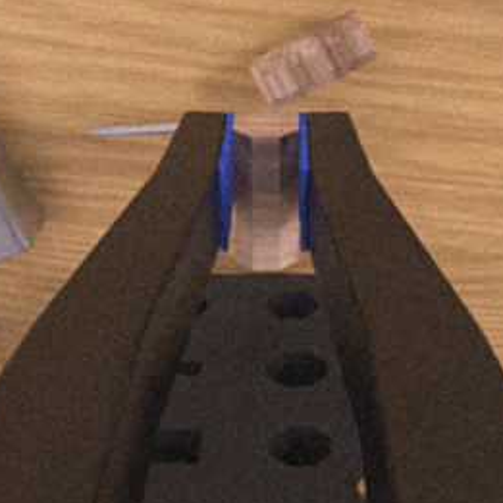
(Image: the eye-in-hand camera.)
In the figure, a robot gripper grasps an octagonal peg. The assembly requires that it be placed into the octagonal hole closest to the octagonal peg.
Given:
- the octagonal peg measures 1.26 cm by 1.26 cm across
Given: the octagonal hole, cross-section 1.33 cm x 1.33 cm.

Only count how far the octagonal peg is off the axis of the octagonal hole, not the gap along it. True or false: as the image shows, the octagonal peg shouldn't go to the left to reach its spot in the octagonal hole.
True
